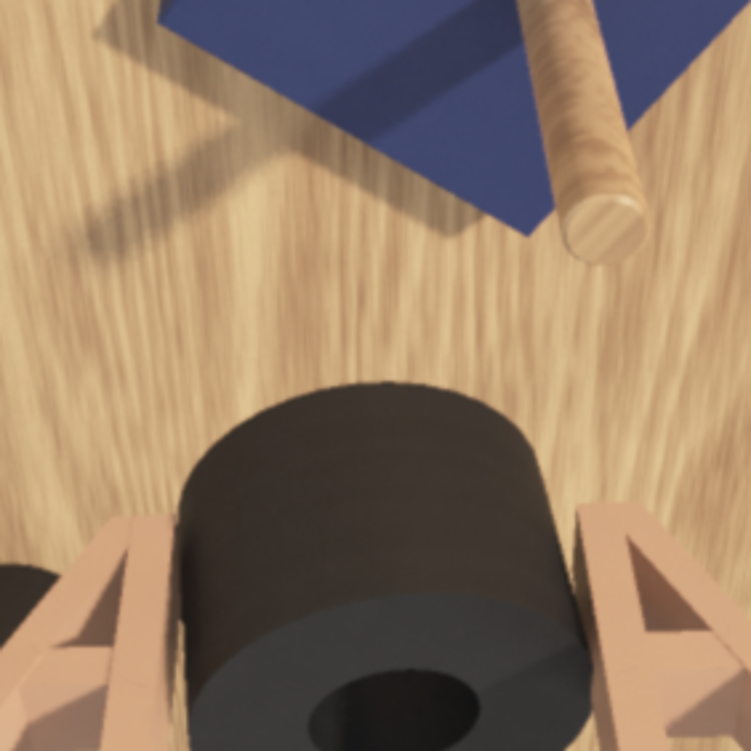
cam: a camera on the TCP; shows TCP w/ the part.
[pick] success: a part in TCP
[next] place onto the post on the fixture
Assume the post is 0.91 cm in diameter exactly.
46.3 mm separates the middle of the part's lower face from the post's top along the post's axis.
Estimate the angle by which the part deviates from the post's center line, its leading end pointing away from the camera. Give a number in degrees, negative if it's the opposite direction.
-6

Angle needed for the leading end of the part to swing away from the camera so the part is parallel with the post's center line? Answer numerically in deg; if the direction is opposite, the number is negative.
6

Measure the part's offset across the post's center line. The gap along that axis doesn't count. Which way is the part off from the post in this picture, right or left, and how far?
Left, 23.8 mm

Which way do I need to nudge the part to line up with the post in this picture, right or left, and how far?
Right, 23.8 mm

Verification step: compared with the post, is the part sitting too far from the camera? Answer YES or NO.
NO
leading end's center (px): (360, 505)
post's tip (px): (606, 233)
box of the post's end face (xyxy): [567, 201, 645, 264]
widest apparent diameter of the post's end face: 79 px
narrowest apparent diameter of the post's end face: 62 px
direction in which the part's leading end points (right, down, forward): [-0.12, -0.65, 0.75]
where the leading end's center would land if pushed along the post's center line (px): (355, 158)
